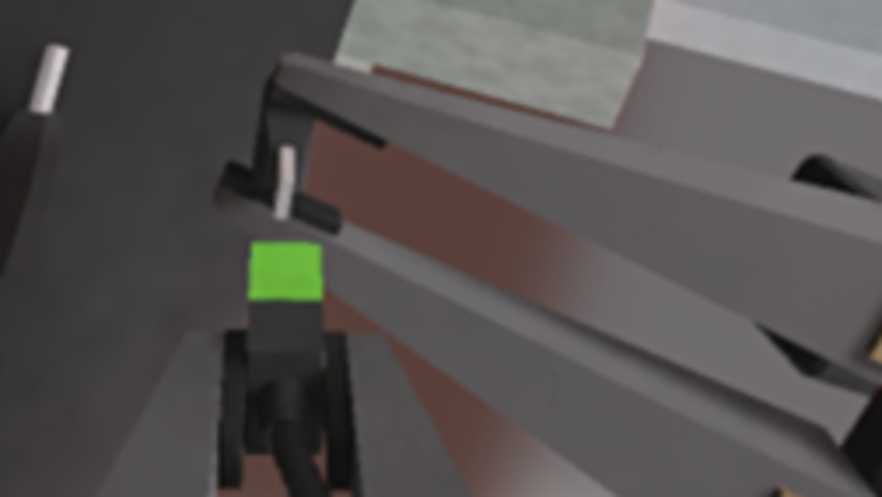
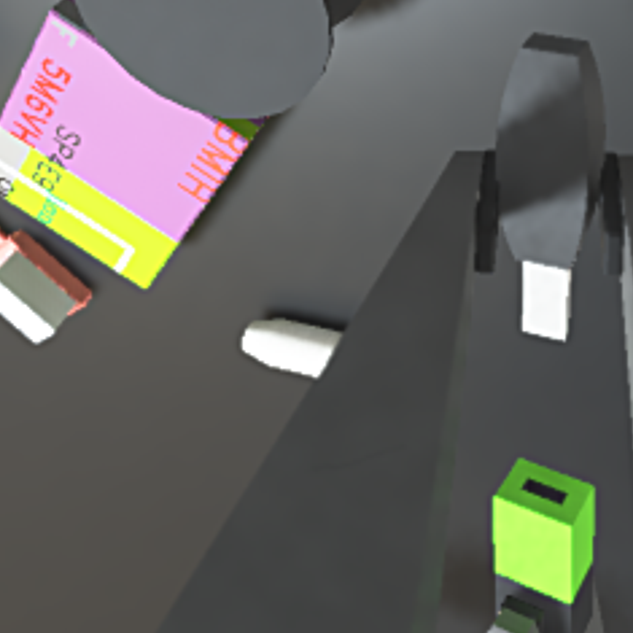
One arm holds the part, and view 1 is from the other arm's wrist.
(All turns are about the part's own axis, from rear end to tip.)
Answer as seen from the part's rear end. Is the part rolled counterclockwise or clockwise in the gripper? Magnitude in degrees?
17.4° clockwise

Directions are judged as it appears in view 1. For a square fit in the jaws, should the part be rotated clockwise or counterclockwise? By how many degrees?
17.4° clockwise
